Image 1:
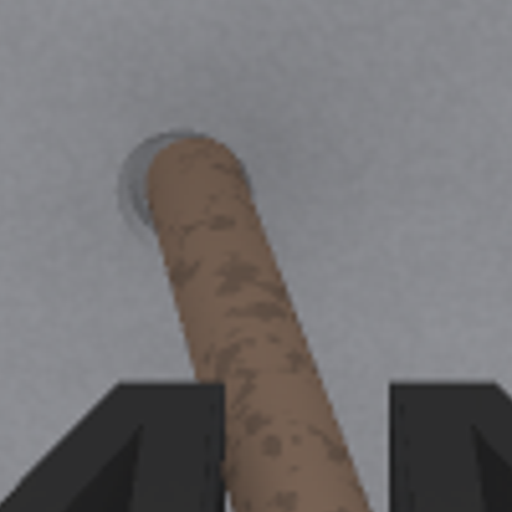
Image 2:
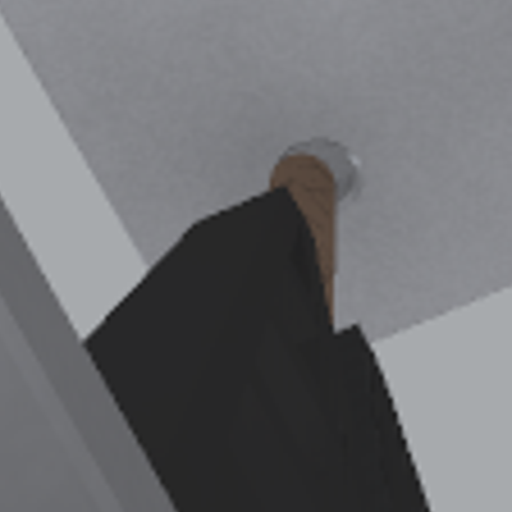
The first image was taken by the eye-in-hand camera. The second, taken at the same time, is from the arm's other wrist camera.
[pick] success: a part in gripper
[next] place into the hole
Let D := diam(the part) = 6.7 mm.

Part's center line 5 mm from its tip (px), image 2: (301, 202)
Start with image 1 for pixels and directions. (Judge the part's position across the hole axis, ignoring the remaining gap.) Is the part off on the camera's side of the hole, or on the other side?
the camera's side
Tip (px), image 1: (193, 182)
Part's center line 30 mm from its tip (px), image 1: (267, 410)
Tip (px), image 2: (302, 185)
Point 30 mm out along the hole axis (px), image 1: (108, 430)
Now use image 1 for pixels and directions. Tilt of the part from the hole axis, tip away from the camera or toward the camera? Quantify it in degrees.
Away, 5 degrees
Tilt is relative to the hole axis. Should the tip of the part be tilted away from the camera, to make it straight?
No
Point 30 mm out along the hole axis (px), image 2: (354, 368)
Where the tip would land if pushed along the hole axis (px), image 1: (195, 176)
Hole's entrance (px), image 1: (184, 194)
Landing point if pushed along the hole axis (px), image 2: (301, 179)
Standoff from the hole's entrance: 0.10 cm
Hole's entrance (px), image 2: (316, 180)
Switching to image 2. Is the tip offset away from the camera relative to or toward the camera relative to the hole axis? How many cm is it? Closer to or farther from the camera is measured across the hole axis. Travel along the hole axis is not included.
Toward, 0.04 cm
